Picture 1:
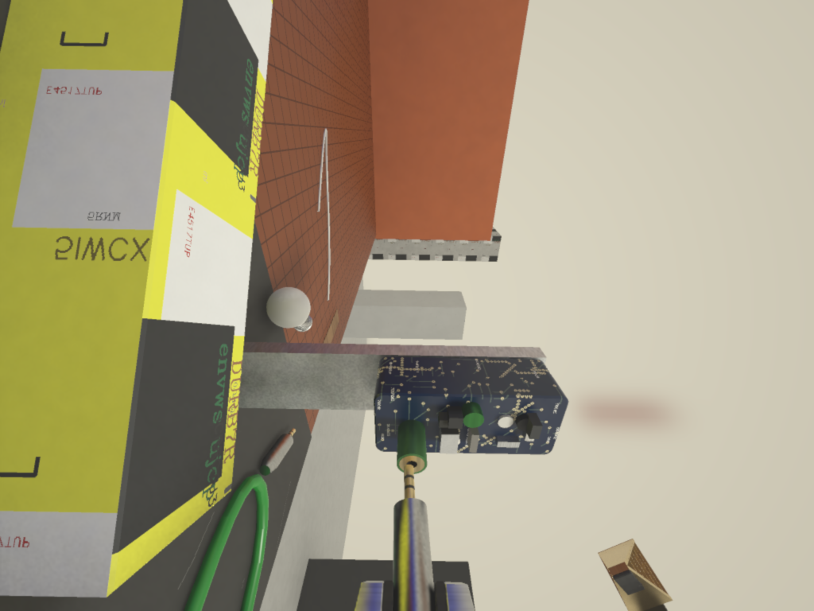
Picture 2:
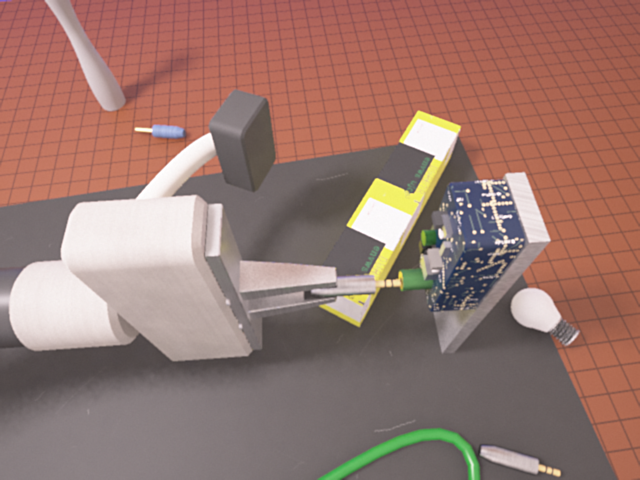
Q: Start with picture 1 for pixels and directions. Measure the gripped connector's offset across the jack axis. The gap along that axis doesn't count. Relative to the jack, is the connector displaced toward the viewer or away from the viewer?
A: Away from the viewer

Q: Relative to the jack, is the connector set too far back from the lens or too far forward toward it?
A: Too far back from the lens, 1 mm.

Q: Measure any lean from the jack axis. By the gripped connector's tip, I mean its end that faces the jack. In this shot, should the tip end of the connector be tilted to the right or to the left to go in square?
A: It should be tilted to the right.

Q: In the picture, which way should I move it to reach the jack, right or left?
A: right
